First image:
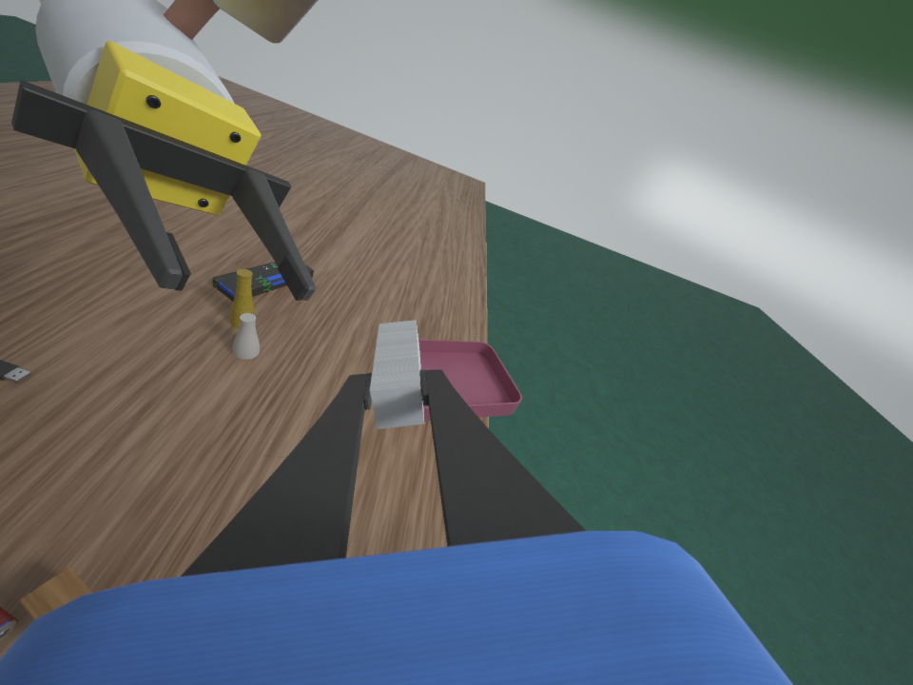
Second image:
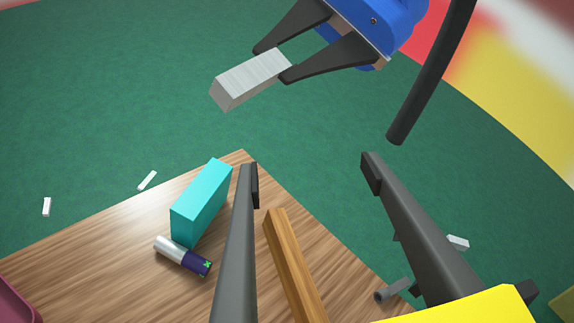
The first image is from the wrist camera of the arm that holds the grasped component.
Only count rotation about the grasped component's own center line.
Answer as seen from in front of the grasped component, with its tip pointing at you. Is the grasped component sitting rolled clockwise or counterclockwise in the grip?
clockwise

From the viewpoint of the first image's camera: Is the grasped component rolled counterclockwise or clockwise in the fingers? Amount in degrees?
counterclockwise, 4 degrees

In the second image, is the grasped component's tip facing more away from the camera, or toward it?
toward
